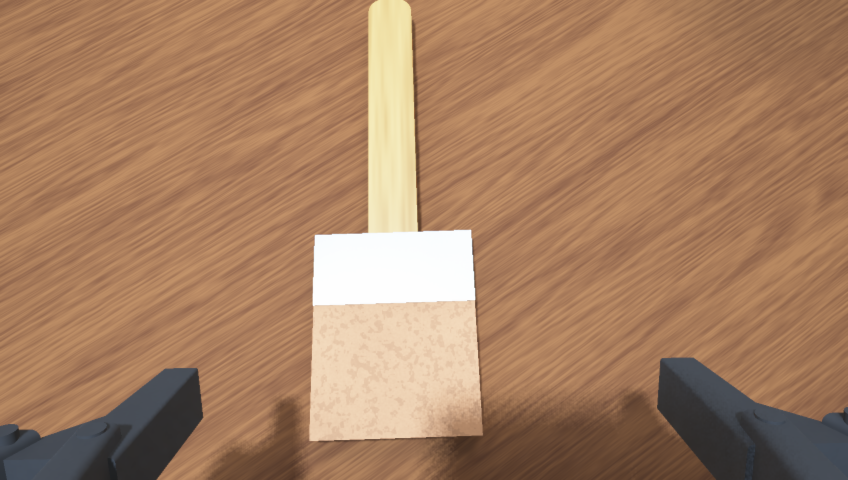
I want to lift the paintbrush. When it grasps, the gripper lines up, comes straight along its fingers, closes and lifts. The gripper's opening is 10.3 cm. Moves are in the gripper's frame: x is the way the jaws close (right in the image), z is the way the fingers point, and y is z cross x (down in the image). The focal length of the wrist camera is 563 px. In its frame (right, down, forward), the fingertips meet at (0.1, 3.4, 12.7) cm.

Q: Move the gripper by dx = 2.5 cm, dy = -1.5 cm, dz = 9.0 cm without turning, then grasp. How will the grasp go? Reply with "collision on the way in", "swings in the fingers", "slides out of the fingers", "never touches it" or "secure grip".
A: collision on the way in
